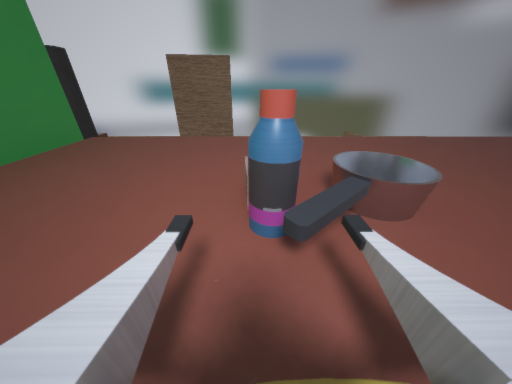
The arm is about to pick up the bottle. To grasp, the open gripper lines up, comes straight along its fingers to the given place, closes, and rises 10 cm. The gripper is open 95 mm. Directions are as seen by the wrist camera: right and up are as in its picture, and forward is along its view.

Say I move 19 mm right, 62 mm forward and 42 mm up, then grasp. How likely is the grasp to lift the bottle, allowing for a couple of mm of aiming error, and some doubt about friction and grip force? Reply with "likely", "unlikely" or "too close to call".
likely

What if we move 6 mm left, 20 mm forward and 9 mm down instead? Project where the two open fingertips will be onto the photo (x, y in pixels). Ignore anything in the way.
(194, 227) and (322, 227)

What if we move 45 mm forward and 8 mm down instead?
(210, 221) and (318, 220)

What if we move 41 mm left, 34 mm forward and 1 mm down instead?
(156, 214) and (273, 214)

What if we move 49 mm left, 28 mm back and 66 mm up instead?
(73, 91) and (268, 93)

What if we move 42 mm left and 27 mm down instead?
(127, 262) and (277, 261)

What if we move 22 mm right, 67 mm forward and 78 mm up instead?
(237, 130) and (332, 131)

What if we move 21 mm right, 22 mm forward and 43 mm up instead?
(231, 156) and (357, 157)

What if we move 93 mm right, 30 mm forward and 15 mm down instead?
(323, 232) and (440, 232)
